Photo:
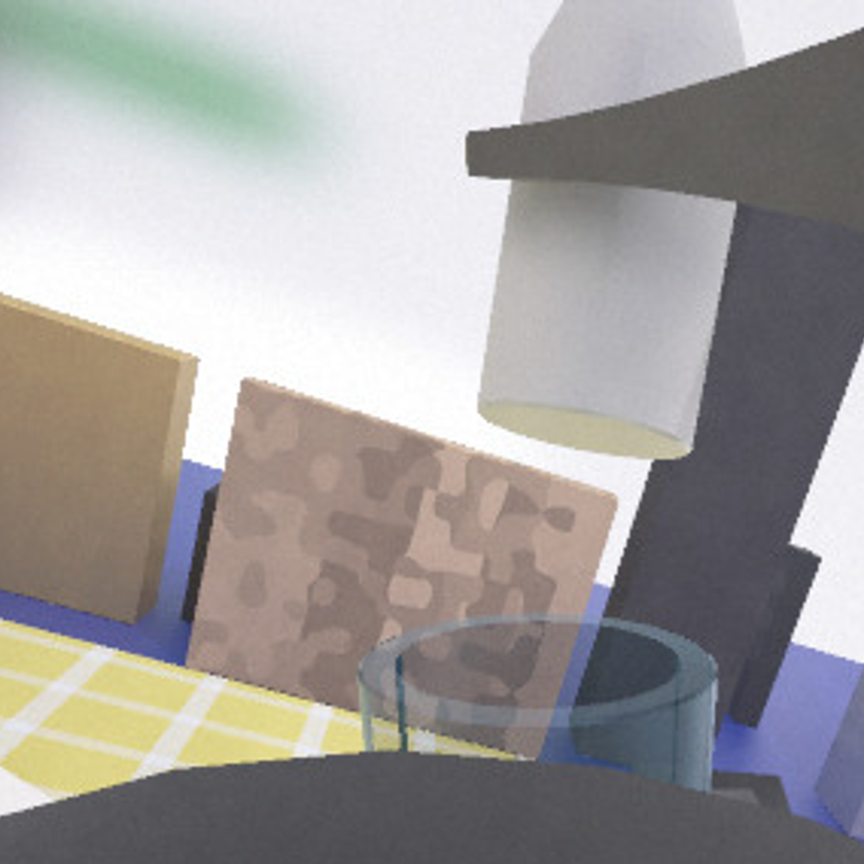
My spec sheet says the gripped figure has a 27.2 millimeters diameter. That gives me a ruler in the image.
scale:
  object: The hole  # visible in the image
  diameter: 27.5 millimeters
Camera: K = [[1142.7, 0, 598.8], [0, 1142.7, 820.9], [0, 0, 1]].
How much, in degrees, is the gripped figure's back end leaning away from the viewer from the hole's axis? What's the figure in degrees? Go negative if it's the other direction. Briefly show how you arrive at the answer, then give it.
If it were straight, the gripped figure would be seen about 83° from end-on
It's seen about 99° from end-on
Its back end leans 99 - 83 = 16° away from the viewer, so its leading end points toward the viewer
So: 16

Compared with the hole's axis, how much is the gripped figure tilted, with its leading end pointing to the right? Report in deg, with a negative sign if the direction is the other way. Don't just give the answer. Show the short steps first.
Leading end at (583, 434)
30 mm back along its center line: (626, 179)
If it were straight, that would be at (585, 156)
The difference has a component of 43.8 px to the right
At about 8.56 px/mm, that's 43.8 / 8.56 = 5.1 mm
Its back end leans asin(5.1 / 30) = 10° that way, so its leading end points to the left
So: -10

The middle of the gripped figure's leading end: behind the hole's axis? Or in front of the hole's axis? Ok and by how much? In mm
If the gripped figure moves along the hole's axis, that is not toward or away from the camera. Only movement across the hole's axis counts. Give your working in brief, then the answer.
Leading end at (583, 434), hole at (538, 659)
Gap along the axis ≈ 15.8 mm
Pushed straight in, it lands at (582, 561)
Its miss has a component of 96.7 px away from the viewer
Scale that way ≈ 2.28 px/mm
Offset = 96.7 / 2.28 = 42.4 mm
So: behind, 42.4 mm
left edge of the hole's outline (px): (396, 659)
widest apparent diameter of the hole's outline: 284 px
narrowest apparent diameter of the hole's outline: 87 px
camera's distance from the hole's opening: 11.2 cm
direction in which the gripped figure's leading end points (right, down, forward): [-0.17, 0.97, 0.16]
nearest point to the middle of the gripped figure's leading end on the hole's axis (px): (536, 492)
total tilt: 19 degrees
